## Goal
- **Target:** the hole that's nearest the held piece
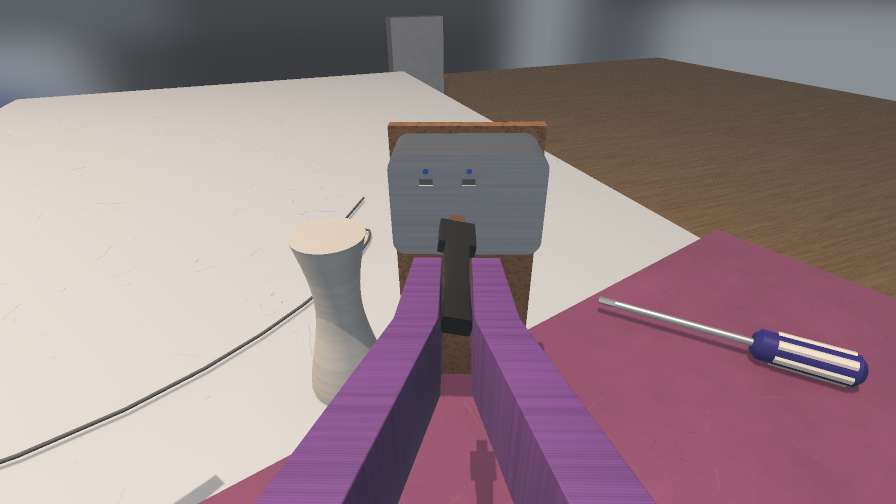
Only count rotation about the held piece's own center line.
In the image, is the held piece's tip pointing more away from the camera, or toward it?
away
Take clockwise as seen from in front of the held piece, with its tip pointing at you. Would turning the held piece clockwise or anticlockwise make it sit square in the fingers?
clockwise
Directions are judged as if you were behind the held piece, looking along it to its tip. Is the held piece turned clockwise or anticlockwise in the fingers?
clockwise
